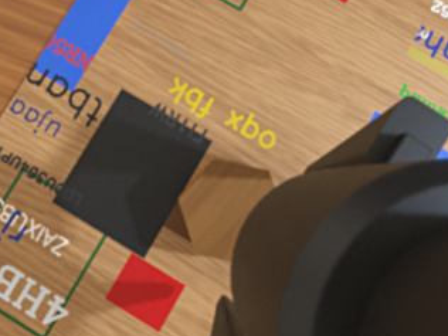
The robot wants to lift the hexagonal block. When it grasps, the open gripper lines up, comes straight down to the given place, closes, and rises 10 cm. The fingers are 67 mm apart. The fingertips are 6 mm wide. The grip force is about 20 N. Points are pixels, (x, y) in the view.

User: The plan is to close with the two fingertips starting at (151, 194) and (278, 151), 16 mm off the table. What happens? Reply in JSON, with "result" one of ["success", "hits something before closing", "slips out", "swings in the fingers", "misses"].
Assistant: {"result": "slips out"}
